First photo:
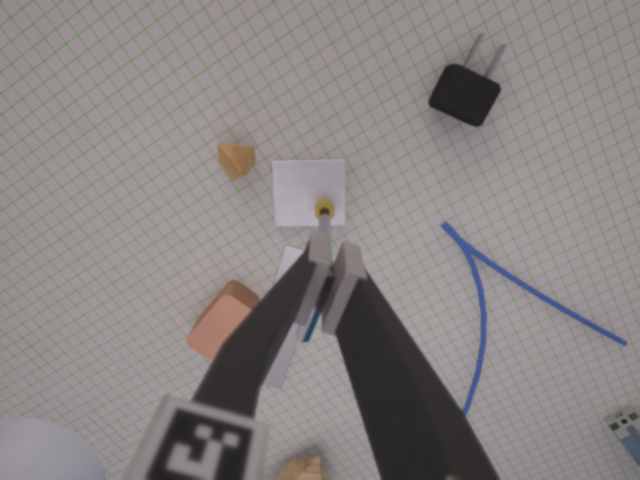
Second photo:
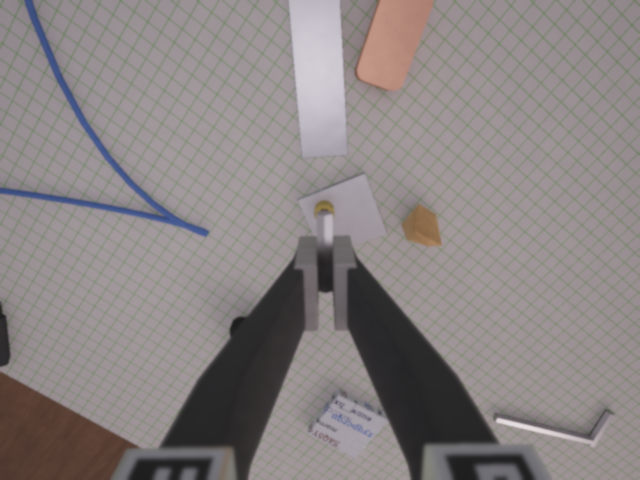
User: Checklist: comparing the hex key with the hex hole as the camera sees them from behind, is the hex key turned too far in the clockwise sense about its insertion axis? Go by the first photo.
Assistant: Yes
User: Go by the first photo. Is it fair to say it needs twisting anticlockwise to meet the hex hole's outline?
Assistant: Yes
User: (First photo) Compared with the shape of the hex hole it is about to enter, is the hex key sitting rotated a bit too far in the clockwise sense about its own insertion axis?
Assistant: Yes
